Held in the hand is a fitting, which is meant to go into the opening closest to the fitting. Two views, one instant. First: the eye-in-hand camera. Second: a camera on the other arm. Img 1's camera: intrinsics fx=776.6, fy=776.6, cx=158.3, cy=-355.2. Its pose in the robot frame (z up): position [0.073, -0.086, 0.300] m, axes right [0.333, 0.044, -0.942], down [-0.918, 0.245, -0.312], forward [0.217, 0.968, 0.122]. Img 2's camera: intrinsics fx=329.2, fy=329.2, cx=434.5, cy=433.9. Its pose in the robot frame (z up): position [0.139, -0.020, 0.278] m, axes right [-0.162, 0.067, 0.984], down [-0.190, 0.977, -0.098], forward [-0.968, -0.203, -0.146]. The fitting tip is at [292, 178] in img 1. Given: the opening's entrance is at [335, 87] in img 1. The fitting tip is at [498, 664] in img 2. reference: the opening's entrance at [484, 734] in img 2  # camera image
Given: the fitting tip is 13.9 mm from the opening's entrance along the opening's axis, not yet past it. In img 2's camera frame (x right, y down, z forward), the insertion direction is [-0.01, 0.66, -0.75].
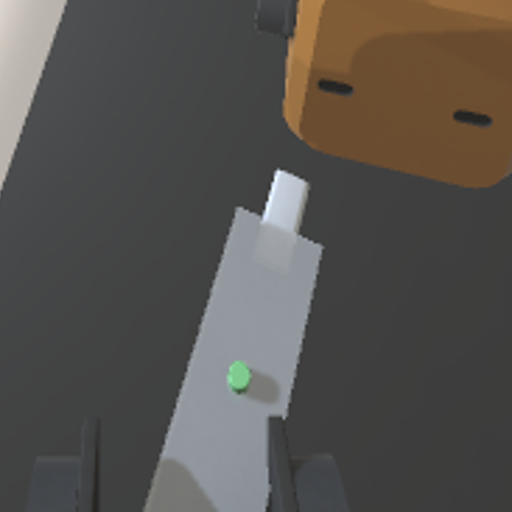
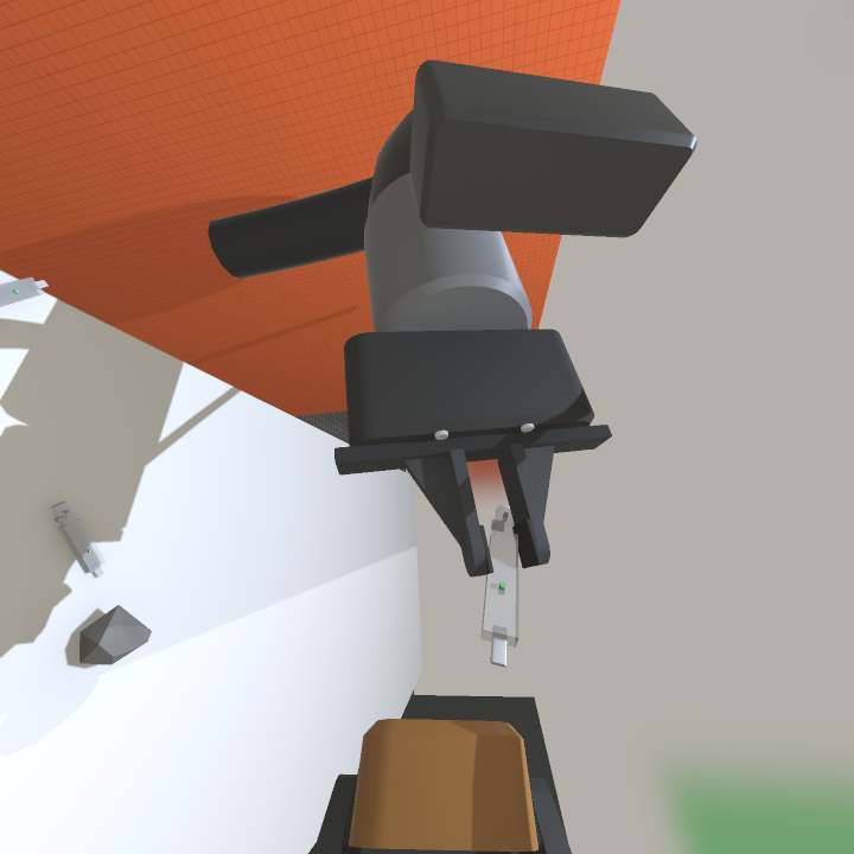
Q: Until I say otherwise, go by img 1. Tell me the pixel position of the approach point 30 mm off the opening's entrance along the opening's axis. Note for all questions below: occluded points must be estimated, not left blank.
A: [334, 347]
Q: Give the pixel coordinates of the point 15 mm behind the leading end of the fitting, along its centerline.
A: [255, 320]
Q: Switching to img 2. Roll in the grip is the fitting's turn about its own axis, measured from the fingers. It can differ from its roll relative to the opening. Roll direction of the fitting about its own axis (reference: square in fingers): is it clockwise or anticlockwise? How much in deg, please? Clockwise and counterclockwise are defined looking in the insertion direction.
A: Hard to tell from this view: probably between 20 deg clockwise and 10 deg anticlockwise. I'd look again from closer, or from another side.
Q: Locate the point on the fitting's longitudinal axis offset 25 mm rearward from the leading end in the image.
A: [501, 580]
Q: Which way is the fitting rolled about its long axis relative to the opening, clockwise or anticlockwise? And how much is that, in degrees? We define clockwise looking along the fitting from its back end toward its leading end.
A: Unclear from this view: probably between 8 deg clockwise and 22 deg anticlockwise. A closer look or another angle would help.
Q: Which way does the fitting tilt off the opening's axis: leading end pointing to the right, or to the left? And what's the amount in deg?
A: 10 deg left
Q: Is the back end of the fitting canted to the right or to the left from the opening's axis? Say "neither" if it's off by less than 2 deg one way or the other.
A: right
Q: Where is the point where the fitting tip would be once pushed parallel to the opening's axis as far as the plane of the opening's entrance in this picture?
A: [505, 734]
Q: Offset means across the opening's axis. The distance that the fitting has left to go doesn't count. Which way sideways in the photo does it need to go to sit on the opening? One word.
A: left
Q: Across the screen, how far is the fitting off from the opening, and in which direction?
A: 5 mm to the right
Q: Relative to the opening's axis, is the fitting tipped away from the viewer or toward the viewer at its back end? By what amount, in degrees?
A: 10 deg away
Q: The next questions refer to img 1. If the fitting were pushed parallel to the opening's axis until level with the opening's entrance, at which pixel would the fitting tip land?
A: [297, 78]
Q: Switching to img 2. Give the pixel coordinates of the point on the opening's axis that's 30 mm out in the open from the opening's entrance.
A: [474, 601]
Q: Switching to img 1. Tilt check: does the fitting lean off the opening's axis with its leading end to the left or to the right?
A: right
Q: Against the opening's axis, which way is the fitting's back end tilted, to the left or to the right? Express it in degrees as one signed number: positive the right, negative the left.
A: -12
